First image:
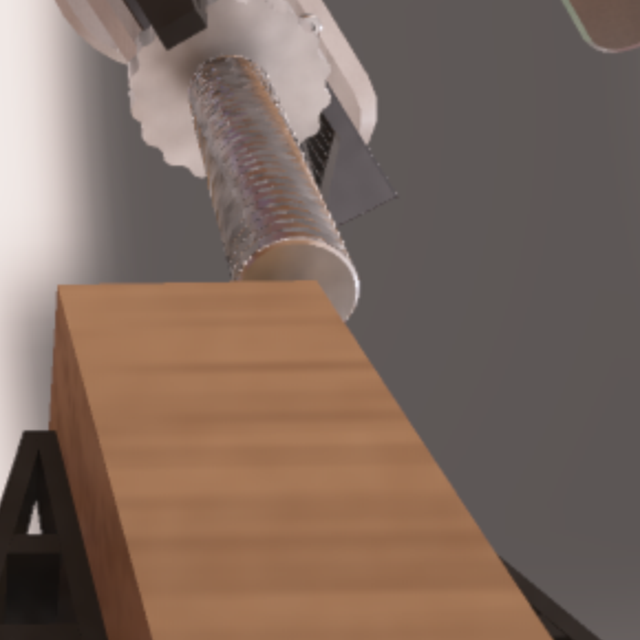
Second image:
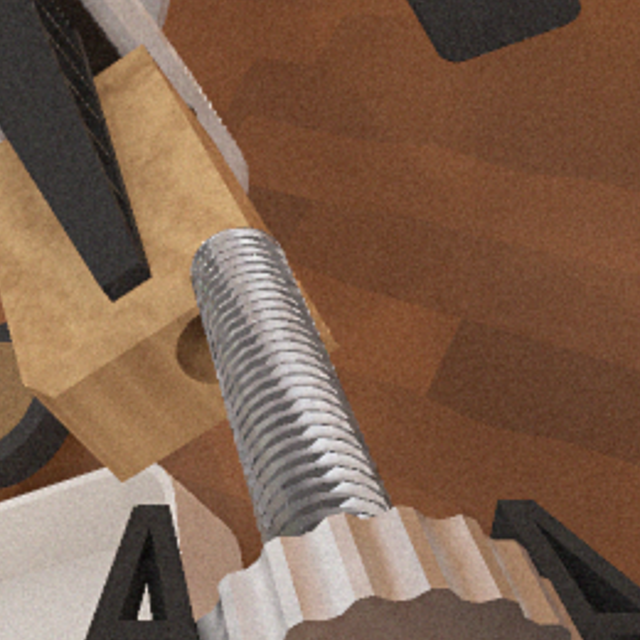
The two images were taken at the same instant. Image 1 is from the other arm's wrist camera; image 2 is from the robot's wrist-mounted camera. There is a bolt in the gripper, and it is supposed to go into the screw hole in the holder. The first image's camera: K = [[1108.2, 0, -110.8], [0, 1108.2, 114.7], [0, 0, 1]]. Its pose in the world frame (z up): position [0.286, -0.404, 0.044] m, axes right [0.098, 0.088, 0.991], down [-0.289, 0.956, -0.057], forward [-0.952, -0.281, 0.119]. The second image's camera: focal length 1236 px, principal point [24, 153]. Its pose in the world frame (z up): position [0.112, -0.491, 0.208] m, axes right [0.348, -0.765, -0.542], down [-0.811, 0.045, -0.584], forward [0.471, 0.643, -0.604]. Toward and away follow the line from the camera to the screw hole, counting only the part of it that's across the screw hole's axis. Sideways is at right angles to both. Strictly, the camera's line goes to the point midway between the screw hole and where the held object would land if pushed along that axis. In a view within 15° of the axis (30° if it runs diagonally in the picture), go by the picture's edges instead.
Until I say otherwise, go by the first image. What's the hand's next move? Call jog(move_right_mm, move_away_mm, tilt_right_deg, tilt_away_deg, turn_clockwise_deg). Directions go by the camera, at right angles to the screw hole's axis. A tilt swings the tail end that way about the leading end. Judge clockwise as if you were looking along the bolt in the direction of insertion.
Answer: jog(-12.7, 1.3, -7, -8, 0)
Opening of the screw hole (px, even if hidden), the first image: [185, 361]
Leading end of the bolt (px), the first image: [297, 293]
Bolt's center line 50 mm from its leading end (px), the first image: [236, 114]
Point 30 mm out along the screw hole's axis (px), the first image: [124, 213]
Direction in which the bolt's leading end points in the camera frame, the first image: [-0.17, 0.35, -0.92]
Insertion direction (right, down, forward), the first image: [0.01, 0.42, -0.91]
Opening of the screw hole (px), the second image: [226, 343]
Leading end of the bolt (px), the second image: [237, 267]
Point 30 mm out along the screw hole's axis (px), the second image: [314, 522]
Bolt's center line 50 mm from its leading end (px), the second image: [341, 563]
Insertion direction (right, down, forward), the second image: [-0.17, -0.51, 0.84]
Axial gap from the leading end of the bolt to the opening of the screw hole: 1 mm
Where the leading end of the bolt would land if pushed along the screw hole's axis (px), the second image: [234, 262]
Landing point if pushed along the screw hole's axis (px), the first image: [301, 299]
